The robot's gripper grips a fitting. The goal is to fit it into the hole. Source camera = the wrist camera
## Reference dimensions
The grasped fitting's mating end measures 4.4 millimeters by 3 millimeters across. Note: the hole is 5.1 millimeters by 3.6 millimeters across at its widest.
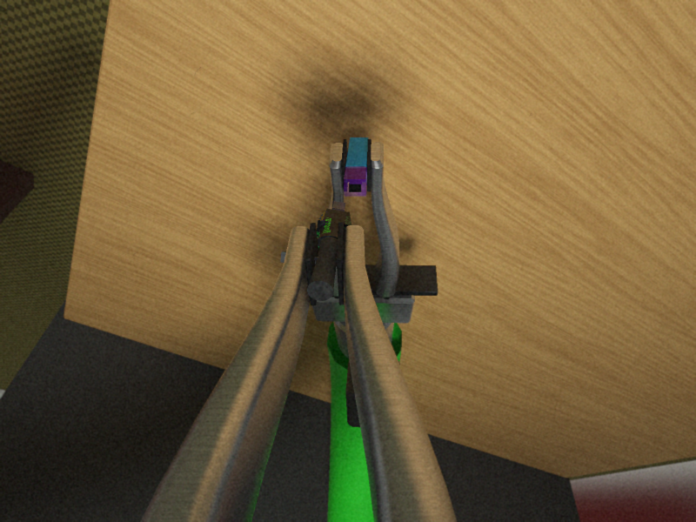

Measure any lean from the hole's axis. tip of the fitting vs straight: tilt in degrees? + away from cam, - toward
+10°

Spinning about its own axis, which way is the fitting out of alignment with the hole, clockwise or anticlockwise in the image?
It's out clockwise.

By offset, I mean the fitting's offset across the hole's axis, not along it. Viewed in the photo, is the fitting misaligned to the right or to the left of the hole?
Left

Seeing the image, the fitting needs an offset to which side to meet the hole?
The right

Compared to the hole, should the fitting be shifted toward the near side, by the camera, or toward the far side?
Toward the far side, 2 mm.

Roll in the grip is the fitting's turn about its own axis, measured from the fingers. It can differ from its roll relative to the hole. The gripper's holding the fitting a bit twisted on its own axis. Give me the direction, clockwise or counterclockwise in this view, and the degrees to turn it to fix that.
Counterclockwise, 10°

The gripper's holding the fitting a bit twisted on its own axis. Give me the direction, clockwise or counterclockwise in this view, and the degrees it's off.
Clockwise, 10°
